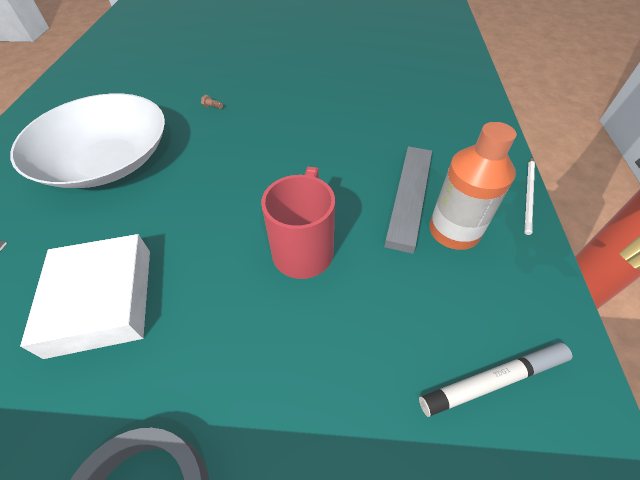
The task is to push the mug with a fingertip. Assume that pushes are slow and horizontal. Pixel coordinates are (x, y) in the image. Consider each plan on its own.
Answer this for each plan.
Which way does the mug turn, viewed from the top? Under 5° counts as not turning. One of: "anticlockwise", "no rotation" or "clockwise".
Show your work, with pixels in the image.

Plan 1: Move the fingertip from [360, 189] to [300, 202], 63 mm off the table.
Center of mass: [302, 227]
Looking along the push, its line passes 10 mm right of the center of mass.
Pushing on the right turns it counterclockwise.
Answer: anticlockwise

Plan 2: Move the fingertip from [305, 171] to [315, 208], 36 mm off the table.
Center of mass: [302, 227]
Looking along the push, its line passes 18 mm left of the center of mass.
Pushing on the left turns it clockwise.
Answer: clockwise
